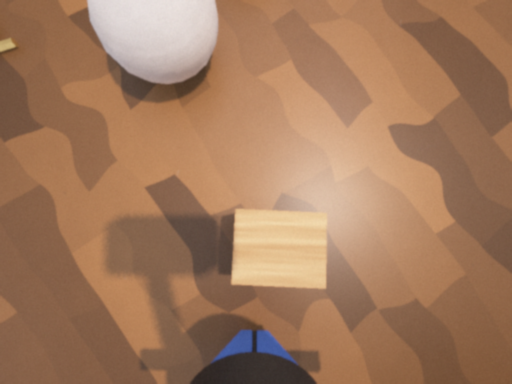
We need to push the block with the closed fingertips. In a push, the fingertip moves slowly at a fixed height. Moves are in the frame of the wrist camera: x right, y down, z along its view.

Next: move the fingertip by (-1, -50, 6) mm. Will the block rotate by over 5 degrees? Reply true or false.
true
